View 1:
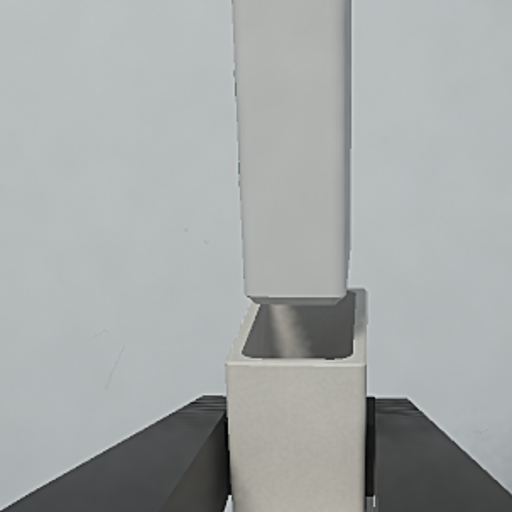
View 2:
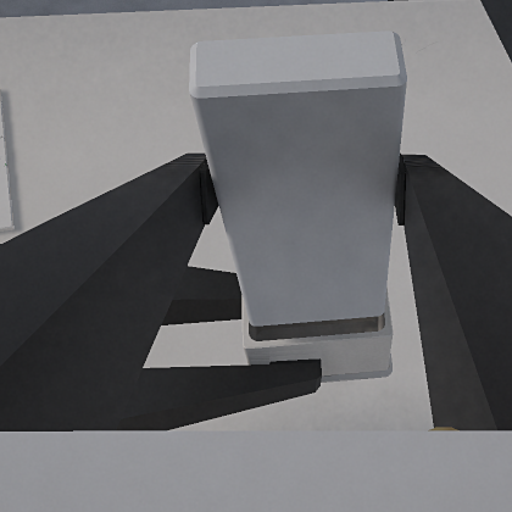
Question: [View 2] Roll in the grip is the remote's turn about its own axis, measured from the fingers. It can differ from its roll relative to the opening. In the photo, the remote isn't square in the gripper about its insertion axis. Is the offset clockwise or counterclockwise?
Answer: Counterclockwise
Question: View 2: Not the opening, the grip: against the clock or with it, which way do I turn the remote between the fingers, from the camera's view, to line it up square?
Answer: with
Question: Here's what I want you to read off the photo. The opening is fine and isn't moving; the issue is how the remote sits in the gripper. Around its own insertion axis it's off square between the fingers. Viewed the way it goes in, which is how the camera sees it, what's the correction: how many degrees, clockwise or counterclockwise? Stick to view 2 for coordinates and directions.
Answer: 5 degrees clockwise
